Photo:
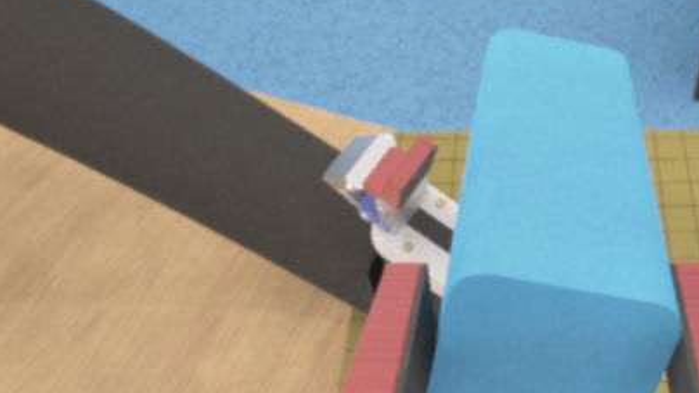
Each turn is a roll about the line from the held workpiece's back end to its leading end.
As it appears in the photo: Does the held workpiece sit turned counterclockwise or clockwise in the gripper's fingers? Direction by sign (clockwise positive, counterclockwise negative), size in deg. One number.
+12.9

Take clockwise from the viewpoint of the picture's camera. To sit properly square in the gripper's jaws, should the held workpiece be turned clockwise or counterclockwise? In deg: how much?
counterclockwise, 12.9°

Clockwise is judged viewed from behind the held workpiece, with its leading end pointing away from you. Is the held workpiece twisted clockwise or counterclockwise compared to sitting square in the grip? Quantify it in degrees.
clockwise, 12.9°

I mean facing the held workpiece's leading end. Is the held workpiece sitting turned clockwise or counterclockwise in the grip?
counterclockwise
